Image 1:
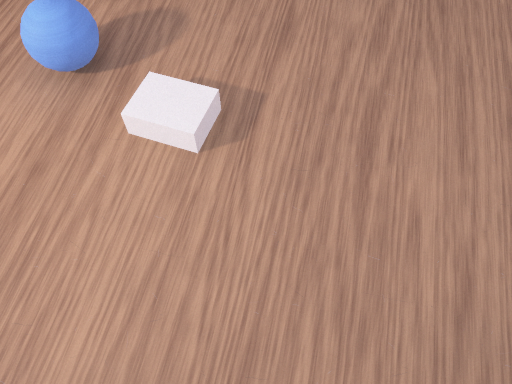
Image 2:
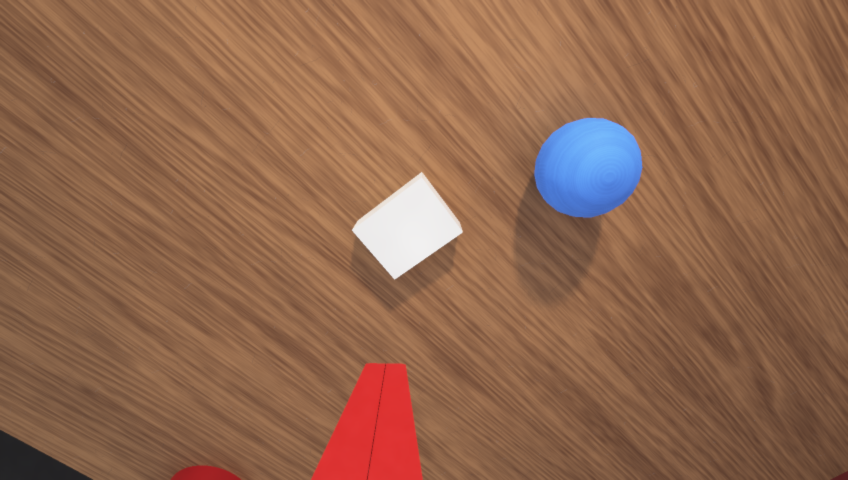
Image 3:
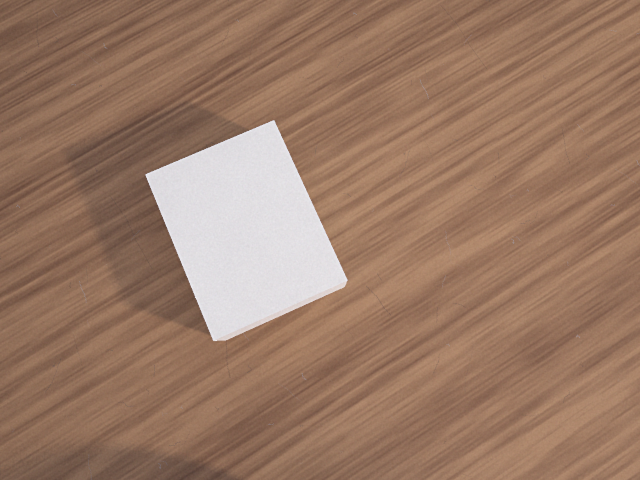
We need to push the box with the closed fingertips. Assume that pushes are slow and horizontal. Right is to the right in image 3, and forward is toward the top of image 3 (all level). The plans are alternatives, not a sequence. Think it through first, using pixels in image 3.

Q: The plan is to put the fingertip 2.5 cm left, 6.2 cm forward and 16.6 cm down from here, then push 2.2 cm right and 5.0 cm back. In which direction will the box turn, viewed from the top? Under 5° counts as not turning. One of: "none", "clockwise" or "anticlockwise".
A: Center of mass: (249, 233)
Path: (203, 81) to (258, 206)
Looking along the push, its line passes 0.7 cm left of the center of mass.
Pushing on the left turns it clockwise.
Answer: clockwise

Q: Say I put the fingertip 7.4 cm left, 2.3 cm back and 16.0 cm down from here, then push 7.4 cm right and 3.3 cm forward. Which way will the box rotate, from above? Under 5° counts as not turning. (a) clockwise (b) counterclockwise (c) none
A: Center of mass: (249, 233)
Path: (52, 297) to (264, 206)
Looking along the push, its line passes 0.6 cm left of the center of mass.
Pushing on the left turns it clockwise.
Answer: a

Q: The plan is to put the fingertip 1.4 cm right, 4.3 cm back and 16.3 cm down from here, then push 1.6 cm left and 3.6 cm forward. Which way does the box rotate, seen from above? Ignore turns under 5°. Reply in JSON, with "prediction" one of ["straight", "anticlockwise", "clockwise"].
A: Center of mass: (249, 233)
Path: (301, 356) to (257, 254)
The line of the push goes through the center of mass.
That leaves almost no lever to turn it.
Answer: {"prediction": "straight"}

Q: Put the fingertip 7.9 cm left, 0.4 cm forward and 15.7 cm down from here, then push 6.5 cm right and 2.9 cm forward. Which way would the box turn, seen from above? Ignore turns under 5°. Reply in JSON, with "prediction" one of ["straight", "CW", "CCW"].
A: Center of mass: (249, 233)
Path: (41, 223) to (227, 145)
Looking along the push, its line passes 3.2 cm left of the center of mass.
Pushing on the left turns it clockwise.
Answer: {"prediction": "CW"}

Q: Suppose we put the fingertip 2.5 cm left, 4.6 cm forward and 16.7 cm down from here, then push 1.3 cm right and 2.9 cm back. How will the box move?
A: Center of mass: (249, 233)
Path: (201, 121) to (233, 194)
The line of the push goes through the center of mass.
That leaves almost no lever to turn it.
Answer: It slides along with almost no turn.

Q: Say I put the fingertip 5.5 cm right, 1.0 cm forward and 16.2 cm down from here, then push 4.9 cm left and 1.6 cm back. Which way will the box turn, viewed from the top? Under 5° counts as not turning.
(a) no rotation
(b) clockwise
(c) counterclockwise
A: Center of mass: (249, 233)
Path: (412, 209) to (277, 253)
Looking along the push, its line passes 1.1 cm left of the center of mass.
Pushing on the left turns it clockwise.
Answer: b
